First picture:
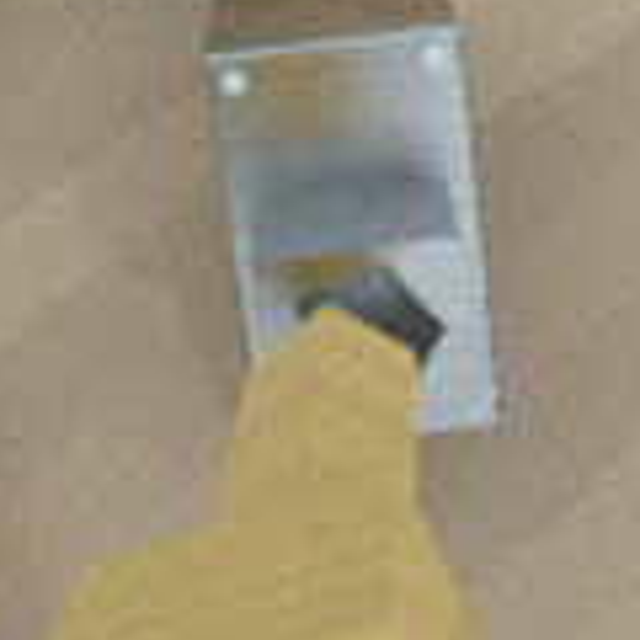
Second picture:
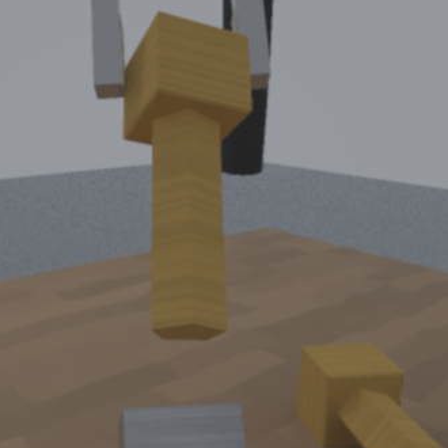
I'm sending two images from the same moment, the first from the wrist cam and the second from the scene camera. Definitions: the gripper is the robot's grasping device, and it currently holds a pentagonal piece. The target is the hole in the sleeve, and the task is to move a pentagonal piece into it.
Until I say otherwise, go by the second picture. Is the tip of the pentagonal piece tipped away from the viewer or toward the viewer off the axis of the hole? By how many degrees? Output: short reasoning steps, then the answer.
Tip at (187, 333)
50 mm back along its center line: (185, 202)
If it were straight, that would be at (176, 203)
The difference has a component of 1.2 px toward the viewer
At about 1.17 px/mm, that's 1.2 / 1.17 = 1.0 mm
Its back end leans asin(1.0 / 50) = 1° that way, so its tip points away from the viewer
Final answer: away, 1 deg

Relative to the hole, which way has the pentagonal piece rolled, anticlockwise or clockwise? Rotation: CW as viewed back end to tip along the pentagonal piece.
anticlockwise

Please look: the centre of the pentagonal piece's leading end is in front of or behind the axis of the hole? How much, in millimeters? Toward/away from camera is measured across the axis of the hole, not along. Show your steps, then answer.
The second picture: tip at (187, 333), hole at (175, 414)
The first picture: tip at (335, 382), hole at (367, 343)
Let g be the gap along the axis, d the offset away from the second picture's camera, and s the offset to the right in the second picture
s ≈ 6.5 mm
In the second picture it looks 26.9 mm out along the axis: 0.99 g - 0.13 d = 26.9
In the first picture it looks 5.8 mm out along the axis: 0.38 g + 0.91 d - 0.13 s = 5.8
Solving: g = 26.7 mm, d = -3.8 mm
Final answer: in front, 3.8 mm
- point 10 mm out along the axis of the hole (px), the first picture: (370, 365)
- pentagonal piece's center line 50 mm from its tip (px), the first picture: (318, 523)
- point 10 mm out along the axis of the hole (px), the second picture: (172, 384)
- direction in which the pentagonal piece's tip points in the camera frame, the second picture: [-0.01, 0.93, -0.36]
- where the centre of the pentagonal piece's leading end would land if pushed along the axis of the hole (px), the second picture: (194, 411)
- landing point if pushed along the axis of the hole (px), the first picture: (331, 322)

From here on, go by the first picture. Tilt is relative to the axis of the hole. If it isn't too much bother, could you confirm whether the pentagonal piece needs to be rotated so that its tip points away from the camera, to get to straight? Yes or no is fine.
No

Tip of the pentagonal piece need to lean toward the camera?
Yes
